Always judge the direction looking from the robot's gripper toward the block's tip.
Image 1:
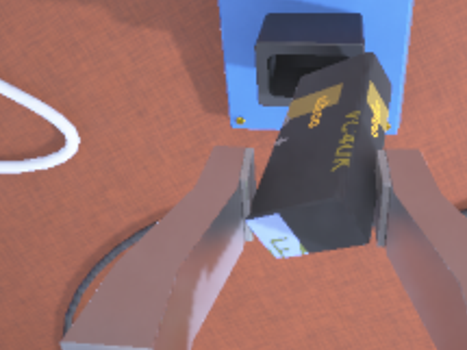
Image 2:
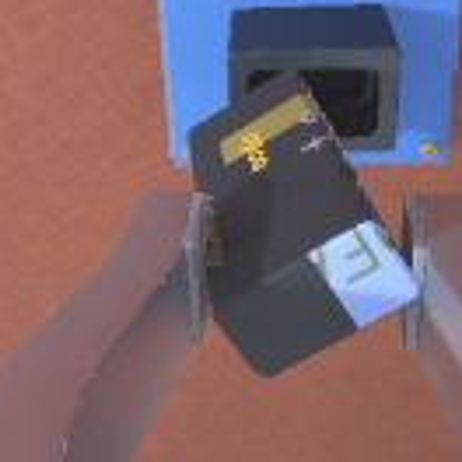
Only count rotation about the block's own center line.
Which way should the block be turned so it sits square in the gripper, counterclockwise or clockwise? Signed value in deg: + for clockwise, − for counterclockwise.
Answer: 30
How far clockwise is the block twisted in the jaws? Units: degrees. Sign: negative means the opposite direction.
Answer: -30
